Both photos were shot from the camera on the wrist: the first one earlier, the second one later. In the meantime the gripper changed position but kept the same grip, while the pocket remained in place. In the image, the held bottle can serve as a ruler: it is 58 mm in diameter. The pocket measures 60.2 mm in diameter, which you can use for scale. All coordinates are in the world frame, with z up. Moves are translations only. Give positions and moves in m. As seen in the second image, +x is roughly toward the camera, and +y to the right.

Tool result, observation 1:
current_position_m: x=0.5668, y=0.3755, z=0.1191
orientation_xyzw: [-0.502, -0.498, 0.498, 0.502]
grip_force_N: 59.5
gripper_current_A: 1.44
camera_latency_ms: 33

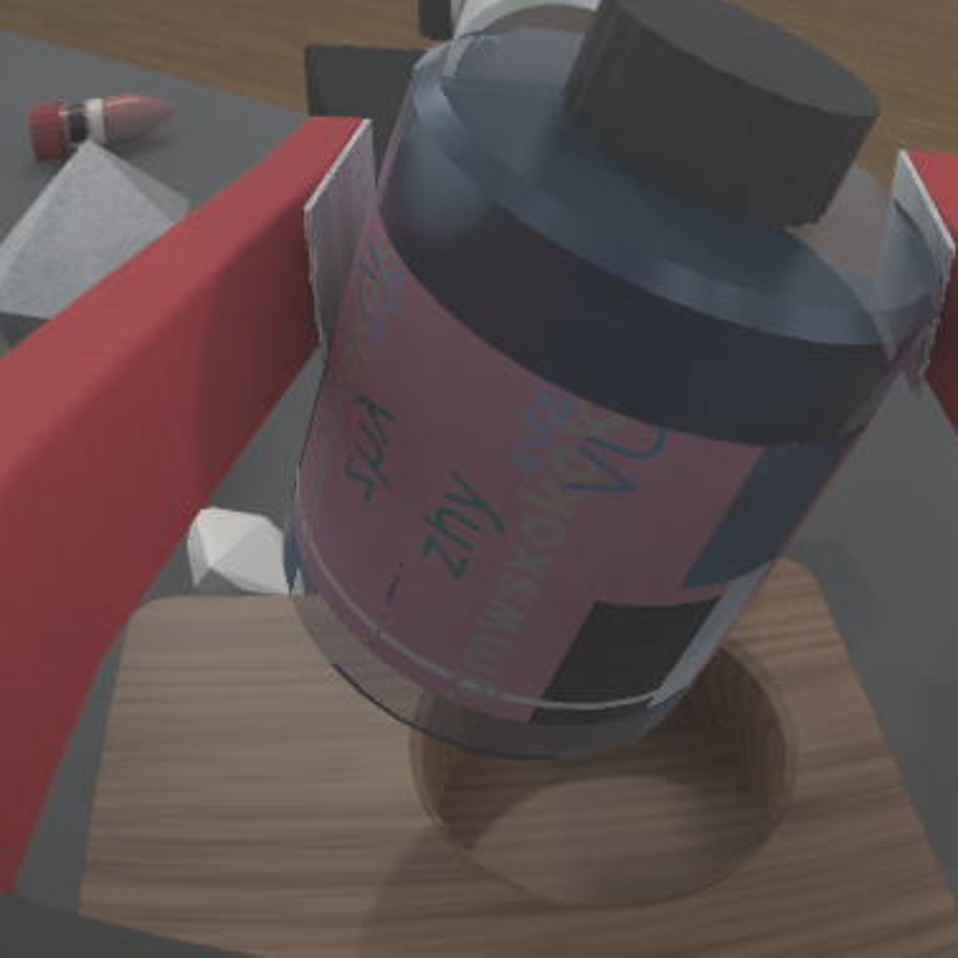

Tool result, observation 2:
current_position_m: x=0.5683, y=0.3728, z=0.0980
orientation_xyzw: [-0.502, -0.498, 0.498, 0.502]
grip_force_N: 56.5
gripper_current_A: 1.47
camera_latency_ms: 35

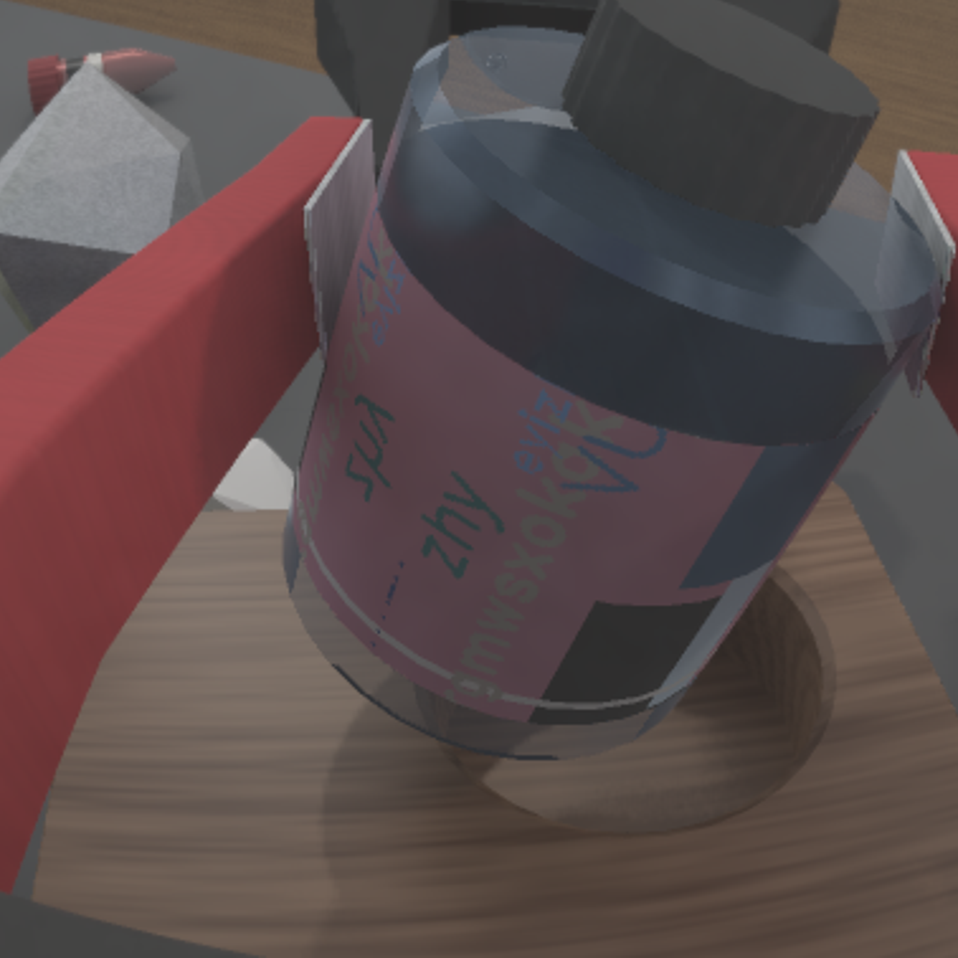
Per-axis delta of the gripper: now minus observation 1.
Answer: x=0.0015, y=-0.0027, z=-0.0211
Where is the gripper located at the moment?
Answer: x=0.5683, y=0.3728, z=0.0980
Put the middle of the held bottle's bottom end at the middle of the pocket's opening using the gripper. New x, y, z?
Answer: x=0.5639, y=0.3910, z=0.0787
